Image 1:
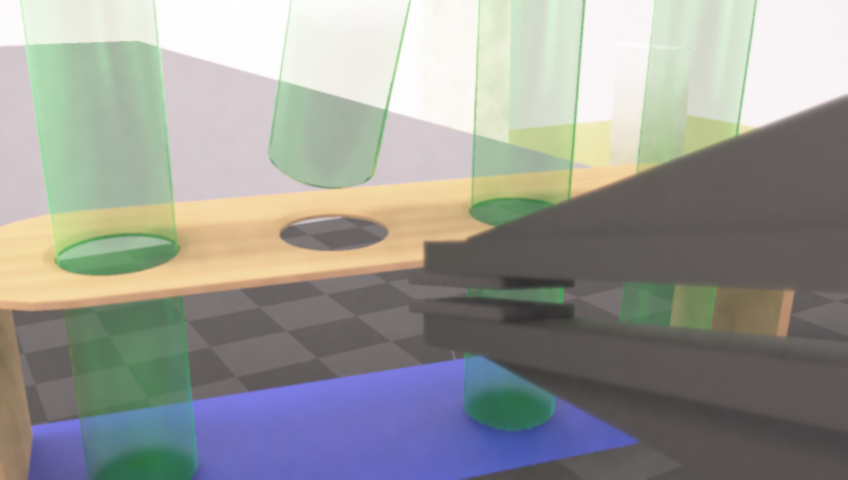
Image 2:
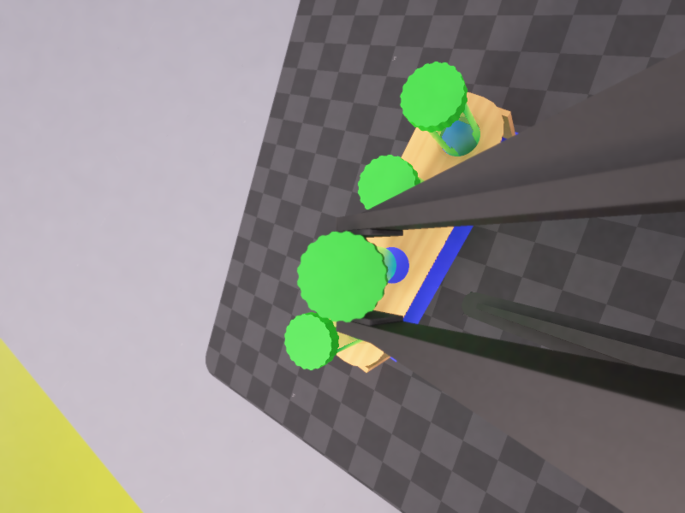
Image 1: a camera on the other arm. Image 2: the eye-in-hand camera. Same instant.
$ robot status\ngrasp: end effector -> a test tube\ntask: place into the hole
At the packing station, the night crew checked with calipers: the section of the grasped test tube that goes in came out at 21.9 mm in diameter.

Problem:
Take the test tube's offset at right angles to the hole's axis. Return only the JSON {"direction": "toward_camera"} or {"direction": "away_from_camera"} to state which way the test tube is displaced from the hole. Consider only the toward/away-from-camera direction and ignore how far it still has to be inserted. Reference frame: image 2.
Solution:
{"direction": "away_from_camera"}
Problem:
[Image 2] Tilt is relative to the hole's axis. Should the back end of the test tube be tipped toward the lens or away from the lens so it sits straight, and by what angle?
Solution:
Away from the lens, 16°
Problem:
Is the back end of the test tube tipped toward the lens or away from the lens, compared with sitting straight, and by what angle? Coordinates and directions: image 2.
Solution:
Toward the lens, 16°
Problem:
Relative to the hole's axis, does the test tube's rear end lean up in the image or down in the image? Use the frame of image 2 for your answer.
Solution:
down
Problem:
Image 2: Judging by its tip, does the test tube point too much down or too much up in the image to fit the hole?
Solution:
up
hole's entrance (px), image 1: x=334, y=227
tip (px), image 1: x=321, y=163
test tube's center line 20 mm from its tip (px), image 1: x=338, y=72
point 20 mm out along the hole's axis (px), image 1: x=332, y=132
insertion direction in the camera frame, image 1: [-0.02, 0.93, 0.35]
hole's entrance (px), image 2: x=391, y=265
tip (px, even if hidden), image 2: x=377, y=265
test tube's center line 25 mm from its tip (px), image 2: x=373, y=266
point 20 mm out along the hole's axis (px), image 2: x=378, y=265
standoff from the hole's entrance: 12.9 mm
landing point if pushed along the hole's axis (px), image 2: x=385, y=264
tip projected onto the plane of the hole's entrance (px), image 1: x=323, y=223
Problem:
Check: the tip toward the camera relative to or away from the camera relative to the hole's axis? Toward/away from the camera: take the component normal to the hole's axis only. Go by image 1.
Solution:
away
